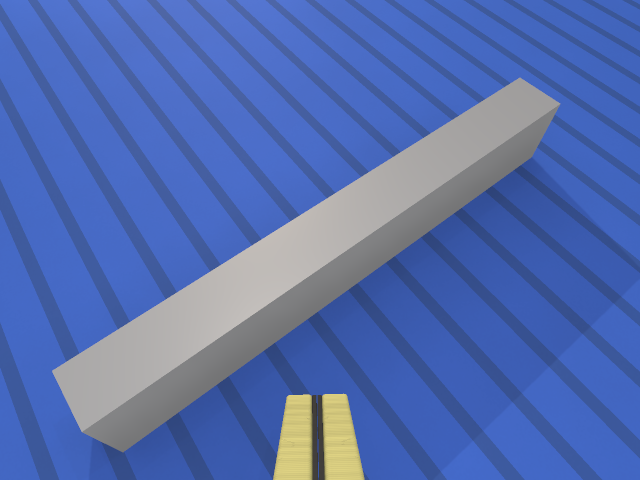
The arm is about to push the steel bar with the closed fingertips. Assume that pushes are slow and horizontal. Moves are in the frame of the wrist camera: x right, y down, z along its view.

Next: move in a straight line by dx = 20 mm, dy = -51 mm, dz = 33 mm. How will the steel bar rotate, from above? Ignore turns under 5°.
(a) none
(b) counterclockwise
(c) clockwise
a

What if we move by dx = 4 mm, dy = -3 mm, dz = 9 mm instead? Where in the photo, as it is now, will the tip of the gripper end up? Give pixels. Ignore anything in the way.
[332, 386]

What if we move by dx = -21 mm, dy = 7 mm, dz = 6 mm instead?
[243, 423]

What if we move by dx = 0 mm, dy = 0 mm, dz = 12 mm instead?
[317, 393]
